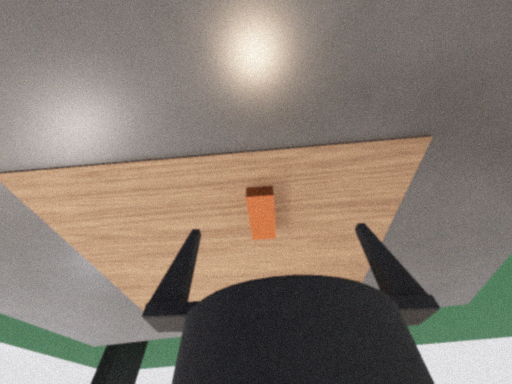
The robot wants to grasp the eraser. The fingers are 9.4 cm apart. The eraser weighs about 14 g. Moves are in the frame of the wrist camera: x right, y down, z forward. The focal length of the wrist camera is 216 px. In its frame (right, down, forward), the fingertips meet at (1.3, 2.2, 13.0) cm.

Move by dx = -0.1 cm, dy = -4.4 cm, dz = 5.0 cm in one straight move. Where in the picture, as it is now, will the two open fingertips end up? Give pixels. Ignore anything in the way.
(214, 168) and (326, 164)

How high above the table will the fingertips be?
-0.6 cm

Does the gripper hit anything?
Yes.

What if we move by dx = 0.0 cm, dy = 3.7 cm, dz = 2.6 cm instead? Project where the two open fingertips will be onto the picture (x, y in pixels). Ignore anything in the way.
(209, 276) and (339, 272)

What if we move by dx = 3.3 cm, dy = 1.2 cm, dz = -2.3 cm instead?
(255, 263) and (445, 257)
